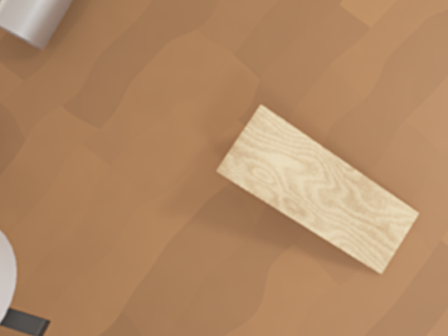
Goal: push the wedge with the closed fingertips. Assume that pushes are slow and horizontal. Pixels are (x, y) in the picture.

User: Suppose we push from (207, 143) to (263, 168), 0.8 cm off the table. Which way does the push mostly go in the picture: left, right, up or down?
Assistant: right

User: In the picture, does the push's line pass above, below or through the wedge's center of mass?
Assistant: Through it

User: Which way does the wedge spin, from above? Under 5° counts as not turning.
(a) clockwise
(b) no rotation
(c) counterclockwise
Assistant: b
